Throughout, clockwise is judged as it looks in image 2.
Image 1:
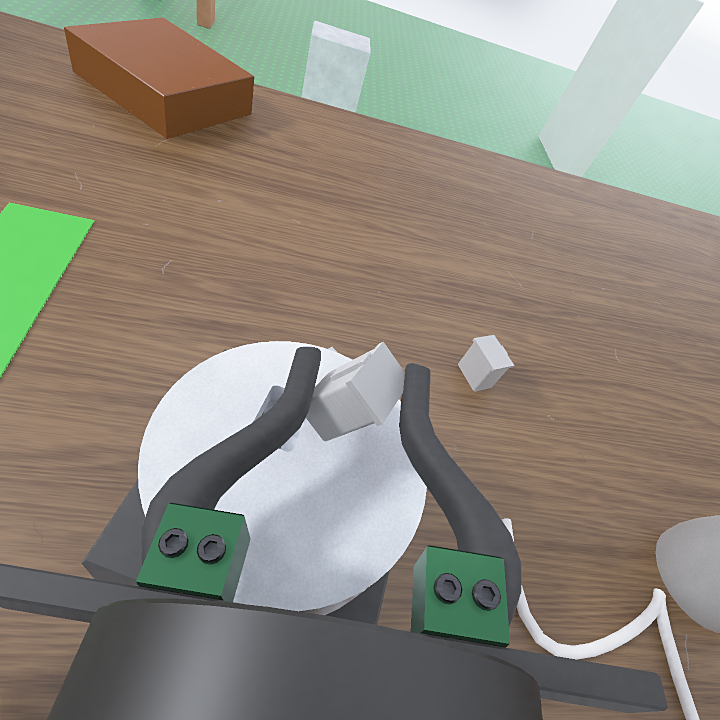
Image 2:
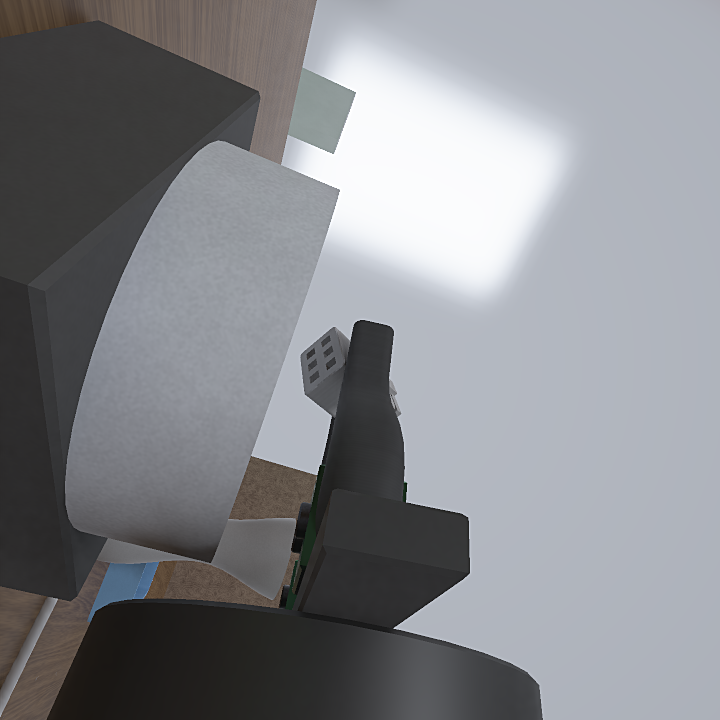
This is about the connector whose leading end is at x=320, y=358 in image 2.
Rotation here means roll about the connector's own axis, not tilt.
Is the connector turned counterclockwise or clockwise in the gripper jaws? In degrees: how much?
counterclockwise, 25.8 degrees
